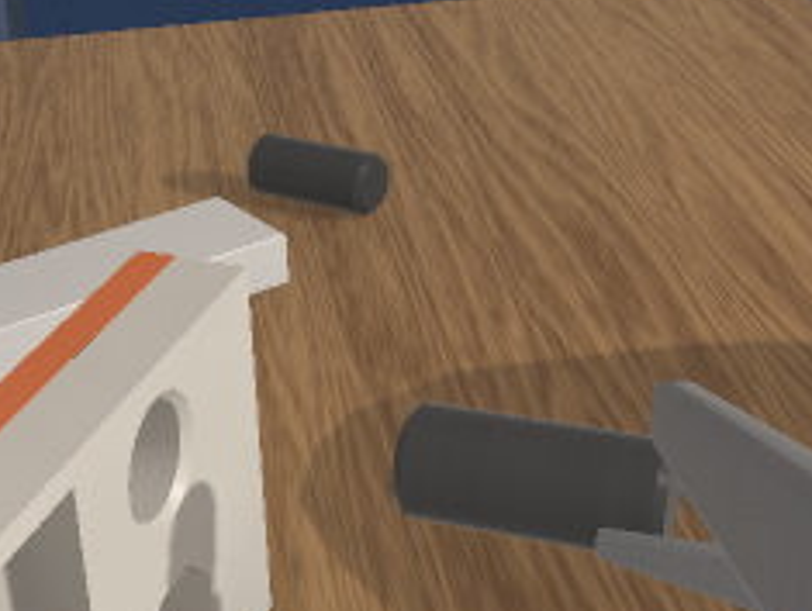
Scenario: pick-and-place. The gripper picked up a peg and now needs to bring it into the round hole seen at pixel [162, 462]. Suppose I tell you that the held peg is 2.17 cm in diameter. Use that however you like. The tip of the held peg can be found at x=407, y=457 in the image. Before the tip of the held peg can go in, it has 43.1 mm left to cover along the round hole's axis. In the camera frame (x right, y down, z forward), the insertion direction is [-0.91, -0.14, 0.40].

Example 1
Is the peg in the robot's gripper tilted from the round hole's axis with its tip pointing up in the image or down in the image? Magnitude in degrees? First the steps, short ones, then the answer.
Tip at x=407, y=457
30 mm back along its center line: x=569, y=484
If it were straight, that would be at x=569, y=484
The difference has a component of 0.0 px down in the image
At about 5.62 px/mm, that's 0.0 / 5.62 = 0.0 mm
Its tail end leans asin(0.0 / 30) = 0° that way
So: 0°
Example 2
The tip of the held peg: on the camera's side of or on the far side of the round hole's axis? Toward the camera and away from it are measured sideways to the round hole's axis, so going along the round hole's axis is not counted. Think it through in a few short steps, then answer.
Tip at x=407, y=457, round hole at x=162, y=462
Gap along the axis ≈ 43.1 mm
Pushed straight in, it lands at x=196, y=422
Its miss has a component of 26.2 px away from the camera
Scale that way ≈ 2.08 px/mm
Offset = 26.2 / 2.08 = 12.6 mm
So: far side
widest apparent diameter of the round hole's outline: 128 px
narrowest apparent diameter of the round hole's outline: 52 px
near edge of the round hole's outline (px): x=135, y=458
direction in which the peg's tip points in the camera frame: [-0.91, -0.14, 0.40]
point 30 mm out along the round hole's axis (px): x=311, y=489
